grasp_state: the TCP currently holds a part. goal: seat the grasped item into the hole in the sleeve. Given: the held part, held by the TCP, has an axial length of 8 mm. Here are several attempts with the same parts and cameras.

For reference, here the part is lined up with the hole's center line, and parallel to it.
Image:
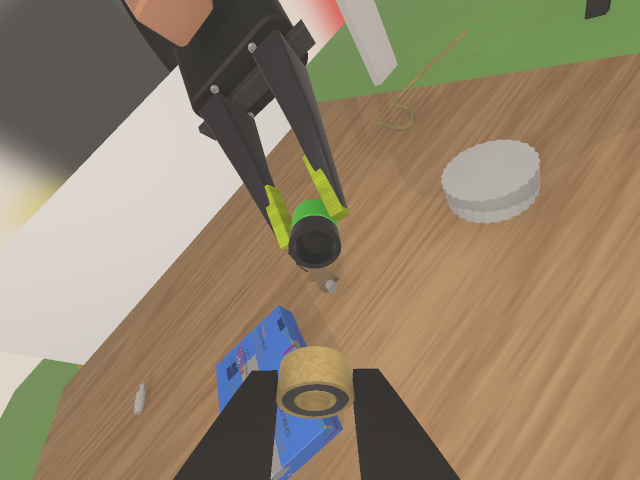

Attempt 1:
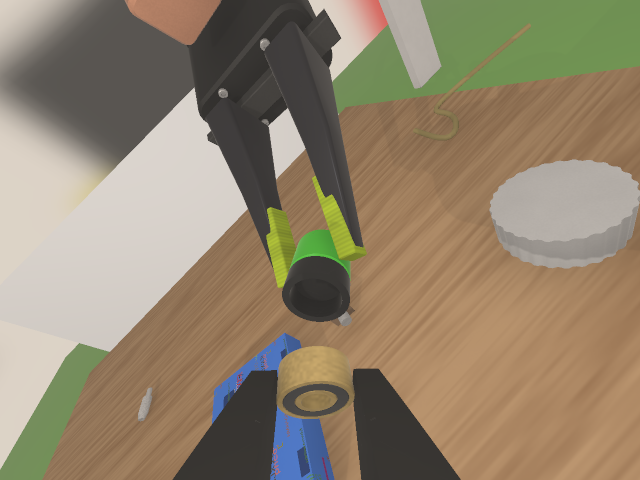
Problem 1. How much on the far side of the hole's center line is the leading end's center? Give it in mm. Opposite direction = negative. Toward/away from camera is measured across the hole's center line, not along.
-1.0
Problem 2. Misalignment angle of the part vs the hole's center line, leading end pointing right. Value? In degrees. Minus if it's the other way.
-11
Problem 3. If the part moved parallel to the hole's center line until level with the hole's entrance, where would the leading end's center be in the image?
(323, 298)

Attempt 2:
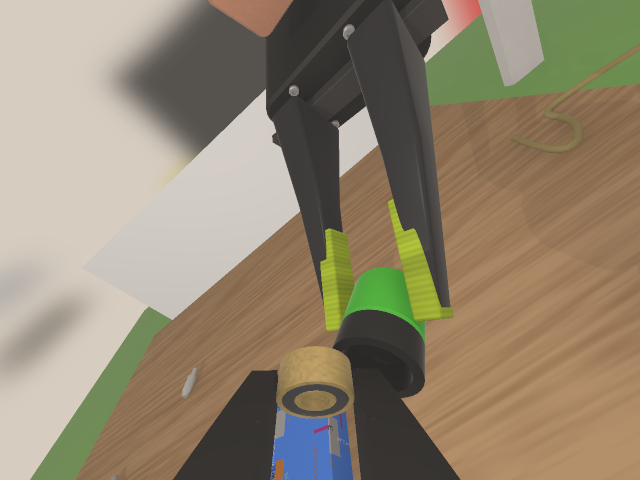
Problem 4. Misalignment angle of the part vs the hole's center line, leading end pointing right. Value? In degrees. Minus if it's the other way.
-22
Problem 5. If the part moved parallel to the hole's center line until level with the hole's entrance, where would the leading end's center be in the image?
(321, 350)

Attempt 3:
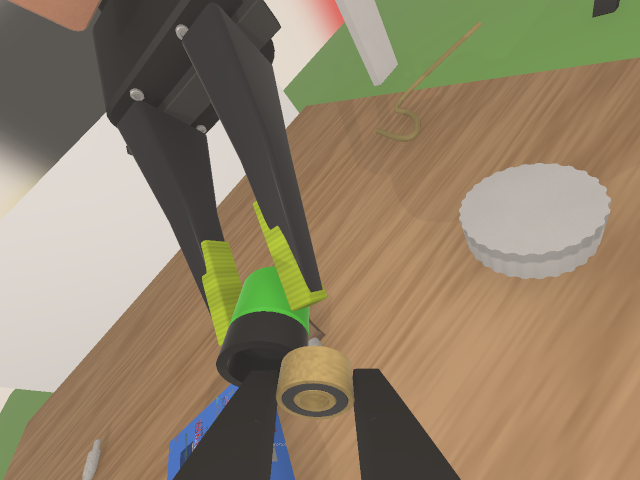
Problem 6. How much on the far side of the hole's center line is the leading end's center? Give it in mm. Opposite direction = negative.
-3.0
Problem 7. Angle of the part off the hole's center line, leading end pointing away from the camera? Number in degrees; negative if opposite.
+1
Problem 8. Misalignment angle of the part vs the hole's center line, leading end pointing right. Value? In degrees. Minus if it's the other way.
+3
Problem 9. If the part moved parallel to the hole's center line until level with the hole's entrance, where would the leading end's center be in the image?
(316, 365)

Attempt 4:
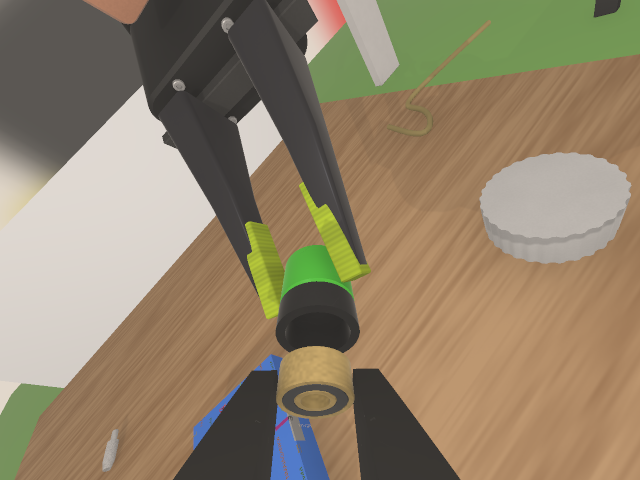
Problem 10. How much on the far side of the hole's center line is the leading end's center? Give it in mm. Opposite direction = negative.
+2.3
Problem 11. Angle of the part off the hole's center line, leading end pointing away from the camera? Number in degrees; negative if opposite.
0
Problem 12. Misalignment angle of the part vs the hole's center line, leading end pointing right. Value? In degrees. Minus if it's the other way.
0
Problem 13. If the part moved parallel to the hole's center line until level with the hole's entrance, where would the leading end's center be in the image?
(315, 339)

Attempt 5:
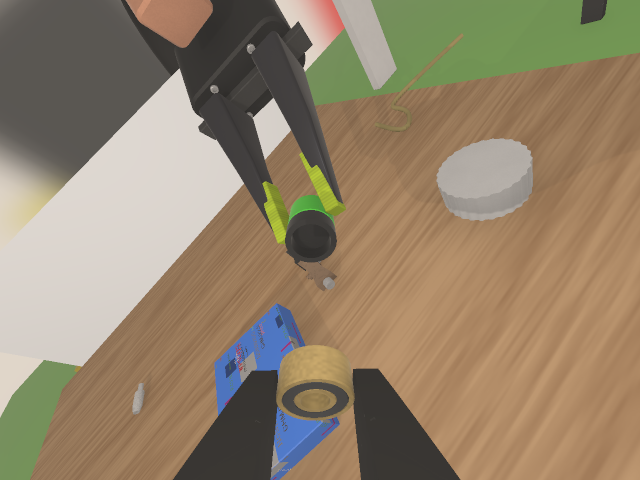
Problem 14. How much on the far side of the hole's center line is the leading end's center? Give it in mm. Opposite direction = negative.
+1.9
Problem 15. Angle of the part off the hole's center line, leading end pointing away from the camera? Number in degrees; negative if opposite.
+2
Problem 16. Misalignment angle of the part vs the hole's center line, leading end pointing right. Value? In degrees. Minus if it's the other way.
0
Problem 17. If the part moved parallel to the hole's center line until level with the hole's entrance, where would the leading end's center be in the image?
(314, 245)

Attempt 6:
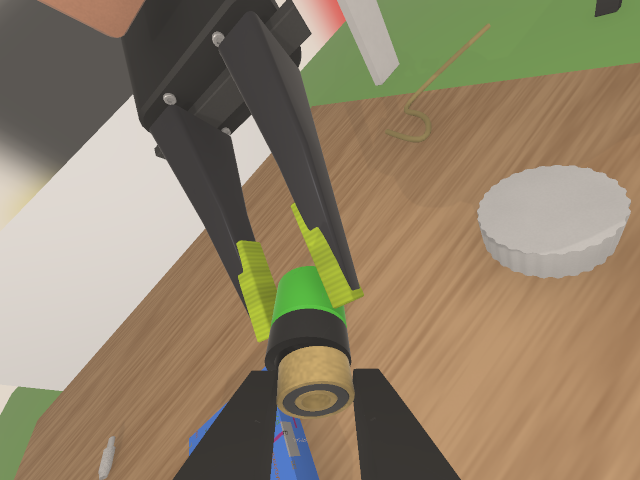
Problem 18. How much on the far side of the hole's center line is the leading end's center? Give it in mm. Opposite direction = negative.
-3.2
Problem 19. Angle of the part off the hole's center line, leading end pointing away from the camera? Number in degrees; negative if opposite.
0
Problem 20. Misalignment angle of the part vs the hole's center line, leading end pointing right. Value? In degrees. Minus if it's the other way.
-4
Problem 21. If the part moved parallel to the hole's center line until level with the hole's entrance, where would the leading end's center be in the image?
(314, 357)

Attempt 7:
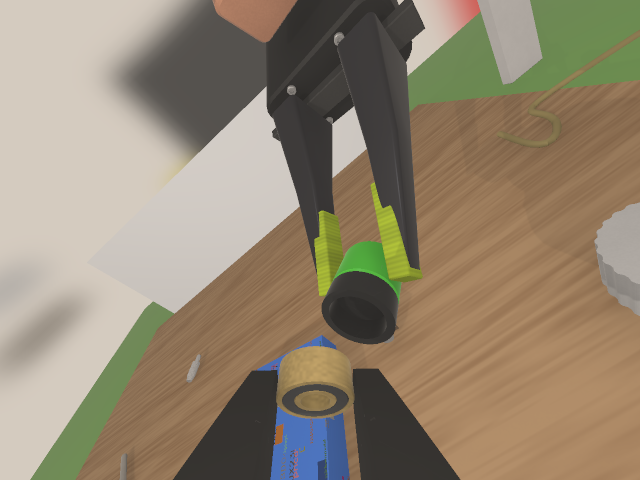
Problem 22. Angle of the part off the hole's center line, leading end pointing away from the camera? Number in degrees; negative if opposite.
+4
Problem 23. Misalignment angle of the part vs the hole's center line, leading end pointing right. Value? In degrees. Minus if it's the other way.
-21
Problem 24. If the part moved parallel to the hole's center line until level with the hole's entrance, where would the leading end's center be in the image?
(337, 311)
